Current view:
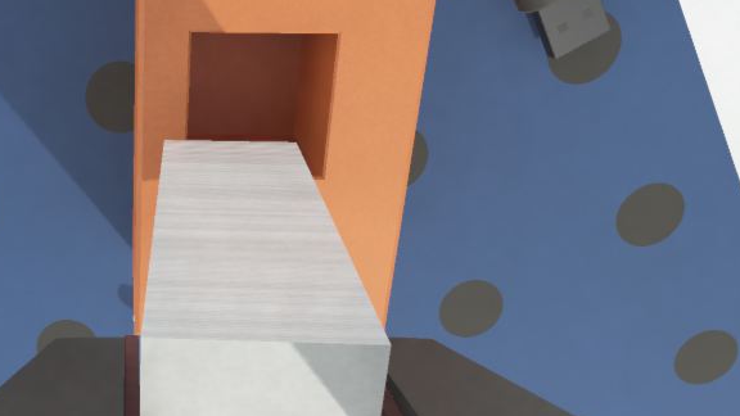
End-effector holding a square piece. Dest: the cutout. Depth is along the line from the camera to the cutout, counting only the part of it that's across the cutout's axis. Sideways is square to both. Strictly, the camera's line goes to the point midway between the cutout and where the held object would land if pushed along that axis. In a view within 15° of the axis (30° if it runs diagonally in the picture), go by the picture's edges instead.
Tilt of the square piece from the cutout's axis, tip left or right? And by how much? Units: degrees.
right, 3°
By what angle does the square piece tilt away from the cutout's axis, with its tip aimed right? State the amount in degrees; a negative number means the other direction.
3
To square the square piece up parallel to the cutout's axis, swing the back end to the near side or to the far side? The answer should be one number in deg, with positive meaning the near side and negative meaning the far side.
-3
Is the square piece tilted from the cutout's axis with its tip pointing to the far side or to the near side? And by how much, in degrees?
far side, 3°
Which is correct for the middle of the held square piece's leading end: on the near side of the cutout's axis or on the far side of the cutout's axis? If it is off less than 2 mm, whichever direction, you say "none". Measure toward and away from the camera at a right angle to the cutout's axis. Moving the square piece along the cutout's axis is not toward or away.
far side
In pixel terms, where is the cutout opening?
(259, 107)
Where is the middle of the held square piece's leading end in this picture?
(226, 204)
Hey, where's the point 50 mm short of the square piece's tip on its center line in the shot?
(242, 329)
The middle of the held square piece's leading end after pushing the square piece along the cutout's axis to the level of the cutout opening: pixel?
(220, 186)
